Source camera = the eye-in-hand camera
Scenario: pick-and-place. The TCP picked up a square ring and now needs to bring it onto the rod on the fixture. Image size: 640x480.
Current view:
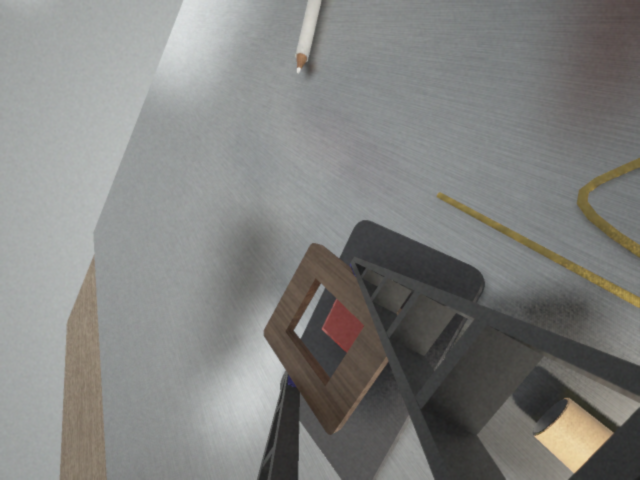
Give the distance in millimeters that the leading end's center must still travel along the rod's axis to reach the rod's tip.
3 mm
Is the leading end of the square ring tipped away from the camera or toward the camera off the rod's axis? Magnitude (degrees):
toward, 0.8°
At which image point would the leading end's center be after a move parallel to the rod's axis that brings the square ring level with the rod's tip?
(332, 327)
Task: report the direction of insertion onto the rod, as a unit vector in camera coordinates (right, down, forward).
[0.63, 0.19, 0.75]
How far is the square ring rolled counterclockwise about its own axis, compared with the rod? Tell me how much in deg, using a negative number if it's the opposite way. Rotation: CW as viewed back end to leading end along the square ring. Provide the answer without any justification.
-6.3
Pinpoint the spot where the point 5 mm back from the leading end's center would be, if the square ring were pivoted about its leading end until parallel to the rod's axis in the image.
(322, 328)
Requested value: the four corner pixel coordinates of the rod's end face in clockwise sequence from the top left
(339, 296), (367, 318), (350, 353), (323, 328)
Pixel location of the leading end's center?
(328, 327)
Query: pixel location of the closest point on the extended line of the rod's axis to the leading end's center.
(340, 323)
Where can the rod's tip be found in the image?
(344, 323)
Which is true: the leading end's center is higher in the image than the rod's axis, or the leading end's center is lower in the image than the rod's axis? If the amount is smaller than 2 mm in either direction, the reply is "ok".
ok
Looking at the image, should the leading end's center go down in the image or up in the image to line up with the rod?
up
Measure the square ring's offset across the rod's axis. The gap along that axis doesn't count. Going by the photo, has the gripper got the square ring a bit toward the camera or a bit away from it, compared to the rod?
A bit away from the camera, 7 mm.
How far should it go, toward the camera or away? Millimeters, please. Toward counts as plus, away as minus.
+7 mm
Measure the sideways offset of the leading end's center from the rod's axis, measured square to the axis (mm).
7 mm
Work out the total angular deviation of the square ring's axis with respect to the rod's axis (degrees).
1.3°
